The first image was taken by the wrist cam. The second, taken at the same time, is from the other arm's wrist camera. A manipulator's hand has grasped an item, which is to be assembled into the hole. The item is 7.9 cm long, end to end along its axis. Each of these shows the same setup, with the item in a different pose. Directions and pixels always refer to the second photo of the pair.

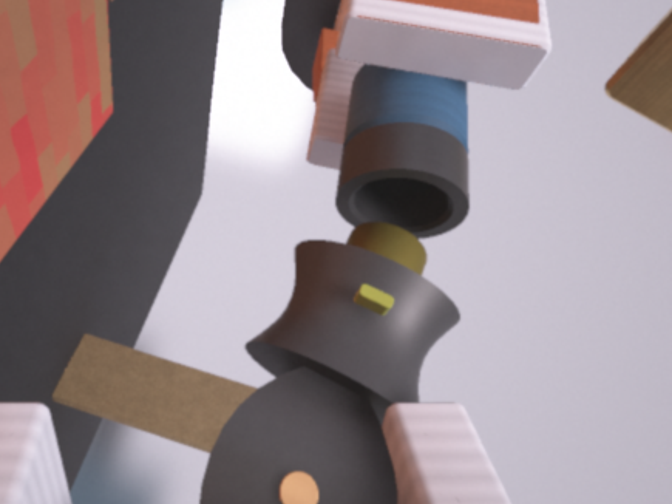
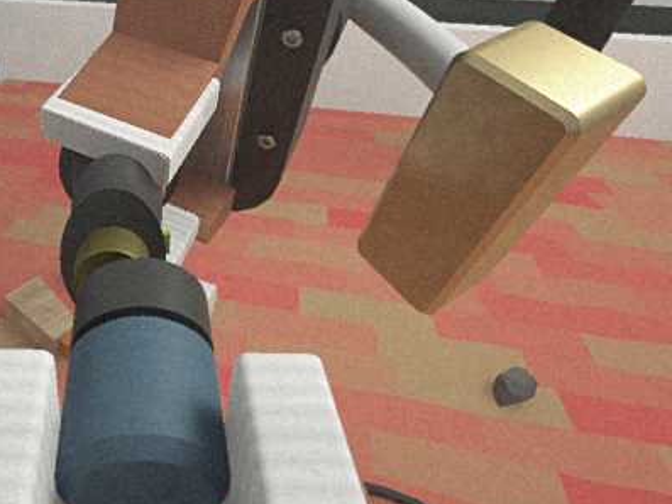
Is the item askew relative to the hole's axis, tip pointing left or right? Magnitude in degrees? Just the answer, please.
0°
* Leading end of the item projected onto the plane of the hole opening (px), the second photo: (109, 305)

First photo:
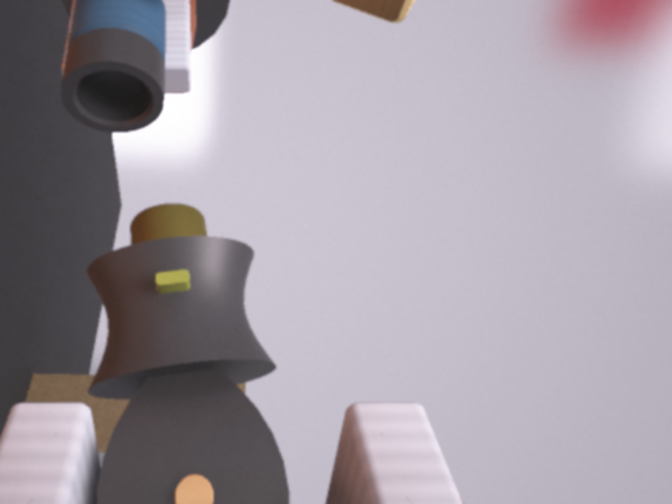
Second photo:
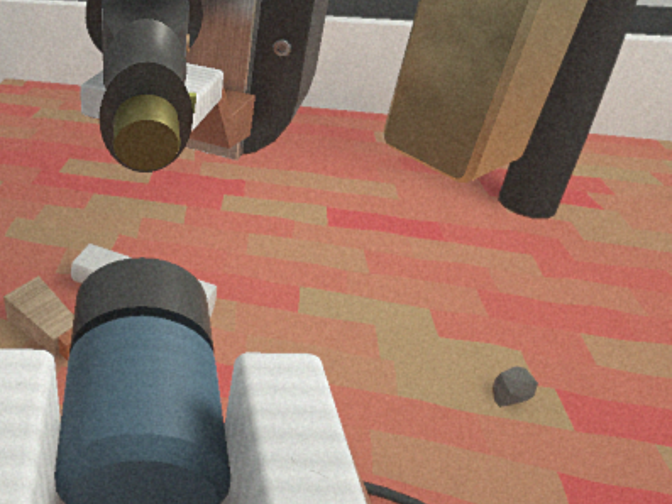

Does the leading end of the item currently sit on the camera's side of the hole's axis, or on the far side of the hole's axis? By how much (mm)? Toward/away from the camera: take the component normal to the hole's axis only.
9.4 mm to the camera's side

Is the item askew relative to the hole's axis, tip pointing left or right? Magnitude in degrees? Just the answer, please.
0°
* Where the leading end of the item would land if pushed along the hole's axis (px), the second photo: (148, 253)

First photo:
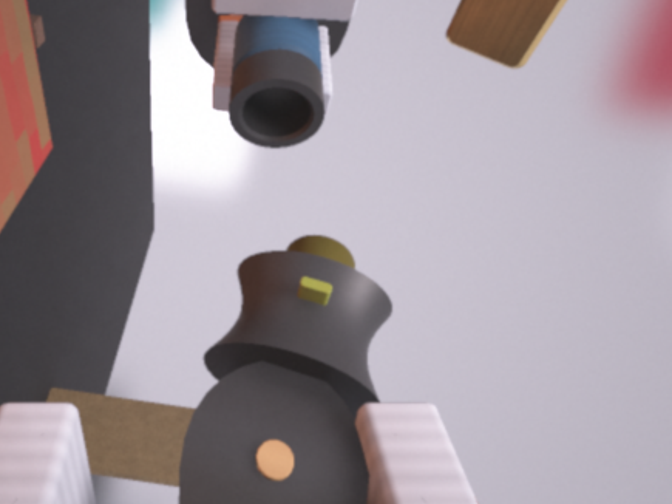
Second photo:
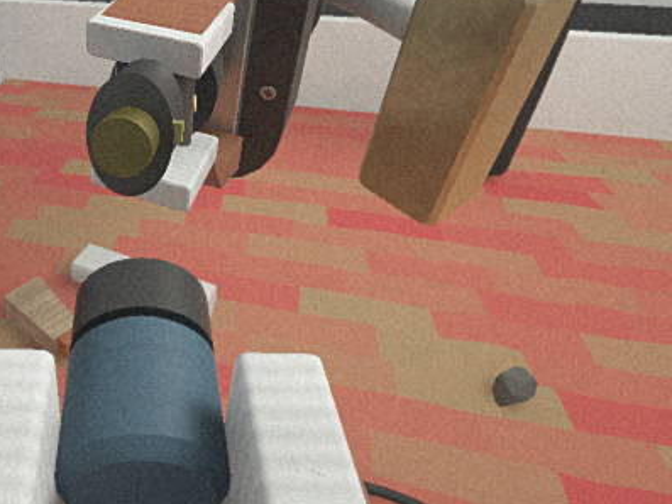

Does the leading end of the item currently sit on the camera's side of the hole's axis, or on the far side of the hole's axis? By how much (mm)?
7.4 mm to the camera's side

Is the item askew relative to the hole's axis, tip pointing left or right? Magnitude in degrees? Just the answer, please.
11° left
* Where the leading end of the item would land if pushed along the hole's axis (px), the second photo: (115, 264)

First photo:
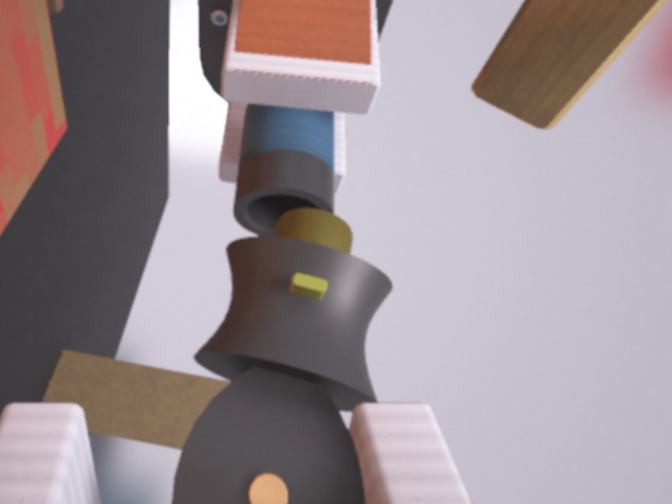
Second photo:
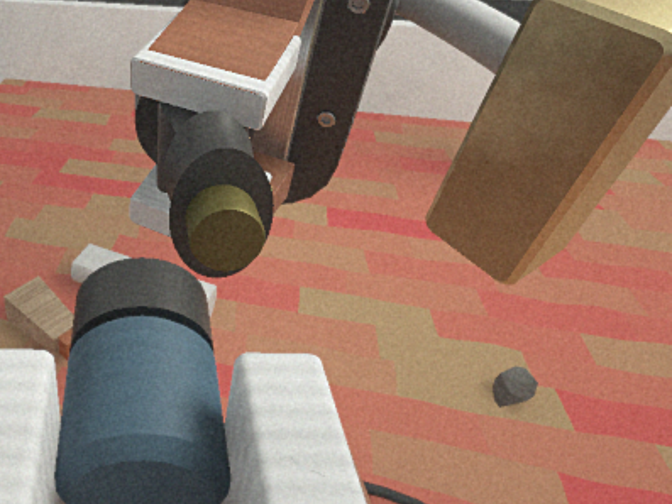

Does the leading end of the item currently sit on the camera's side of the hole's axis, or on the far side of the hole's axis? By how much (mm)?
2.0 mm to the camera's side

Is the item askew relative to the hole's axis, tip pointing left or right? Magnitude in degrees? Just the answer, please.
1° right
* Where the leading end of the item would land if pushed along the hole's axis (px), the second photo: (236, 287)

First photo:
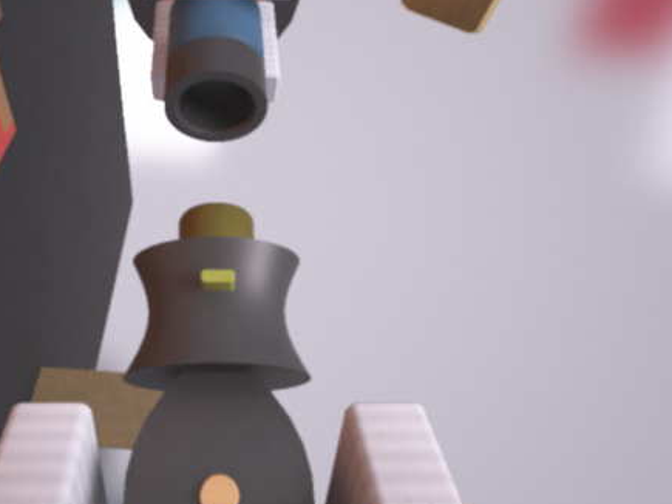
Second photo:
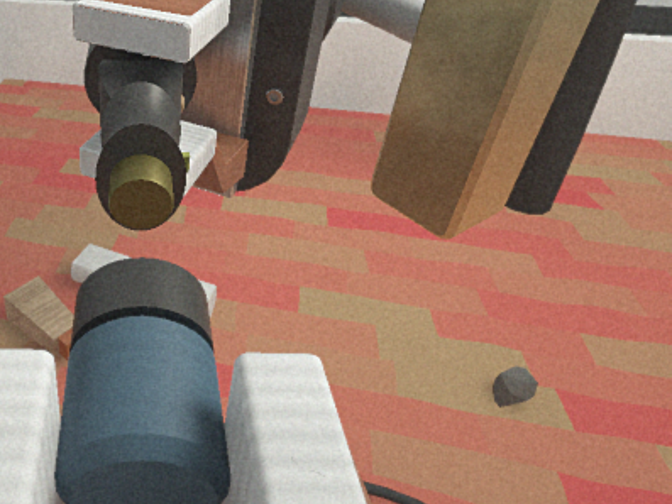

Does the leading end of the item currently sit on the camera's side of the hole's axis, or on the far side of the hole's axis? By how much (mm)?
0.0 mm

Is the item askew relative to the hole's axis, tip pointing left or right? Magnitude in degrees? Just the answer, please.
0°
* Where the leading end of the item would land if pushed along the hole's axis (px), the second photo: (141, 306)
